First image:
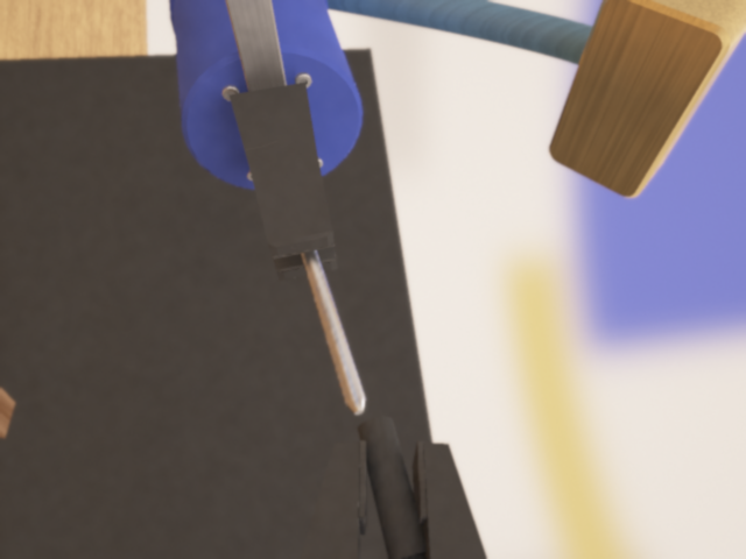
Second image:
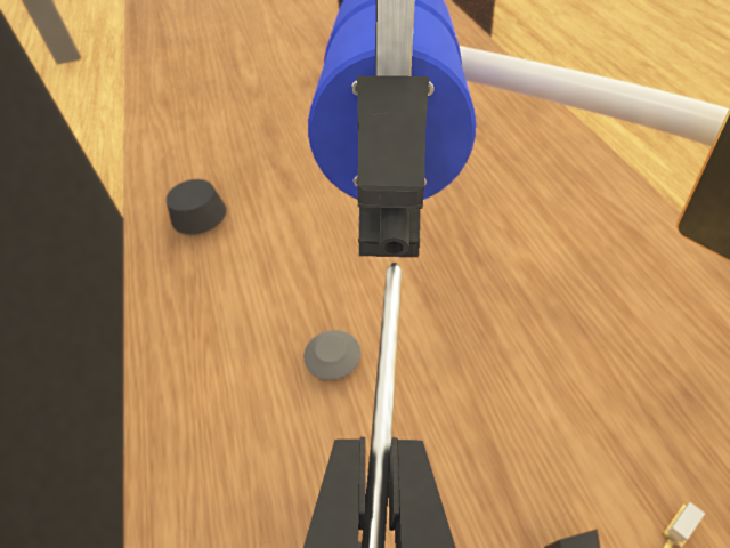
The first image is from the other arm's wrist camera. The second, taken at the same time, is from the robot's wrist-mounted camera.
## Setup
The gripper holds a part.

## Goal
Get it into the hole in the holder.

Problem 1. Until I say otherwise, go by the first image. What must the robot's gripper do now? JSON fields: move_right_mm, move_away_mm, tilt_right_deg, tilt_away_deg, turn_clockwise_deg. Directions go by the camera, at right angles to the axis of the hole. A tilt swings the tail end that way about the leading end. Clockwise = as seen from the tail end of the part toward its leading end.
{"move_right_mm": 2.7, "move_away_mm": 0.5, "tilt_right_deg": 4, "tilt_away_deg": -3, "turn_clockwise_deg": 0}
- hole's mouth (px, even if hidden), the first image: [374, 424]
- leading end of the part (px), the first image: [359, 412]
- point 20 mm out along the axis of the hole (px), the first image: [354, 344]
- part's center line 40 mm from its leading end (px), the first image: [316, 276]
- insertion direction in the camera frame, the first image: [0.24, 0.79, -0.56]
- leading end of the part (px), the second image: [394, 264]
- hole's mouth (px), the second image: [393, 247]
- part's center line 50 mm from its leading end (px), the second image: [379, 461]
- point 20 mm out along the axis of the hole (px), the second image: [393, 313]
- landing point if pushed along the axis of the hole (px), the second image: [394, 254]
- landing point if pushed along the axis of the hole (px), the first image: [362, 426]
